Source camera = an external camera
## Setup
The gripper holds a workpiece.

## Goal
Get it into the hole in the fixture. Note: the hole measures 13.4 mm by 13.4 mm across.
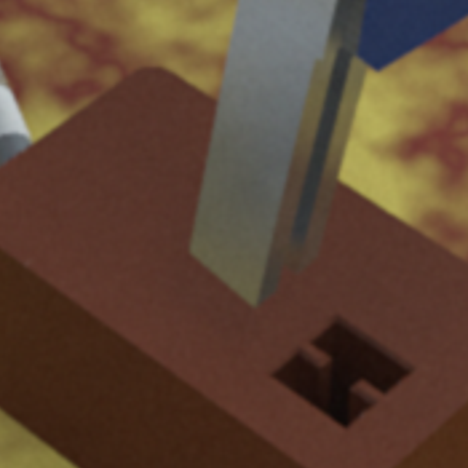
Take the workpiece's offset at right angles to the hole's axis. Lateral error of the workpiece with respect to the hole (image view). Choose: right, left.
Left
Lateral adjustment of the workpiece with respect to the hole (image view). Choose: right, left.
Right
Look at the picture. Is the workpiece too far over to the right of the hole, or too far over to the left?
left
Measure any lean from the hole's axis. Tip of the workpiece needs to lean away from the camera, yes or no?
No
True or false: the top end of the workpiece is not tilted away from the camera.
True
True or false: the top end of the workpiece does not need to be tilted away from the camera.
False
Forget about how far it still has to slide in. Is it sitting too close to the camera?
No
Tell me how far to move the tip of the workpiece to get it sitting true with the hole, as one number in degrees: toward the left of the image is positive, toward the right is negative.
-8°
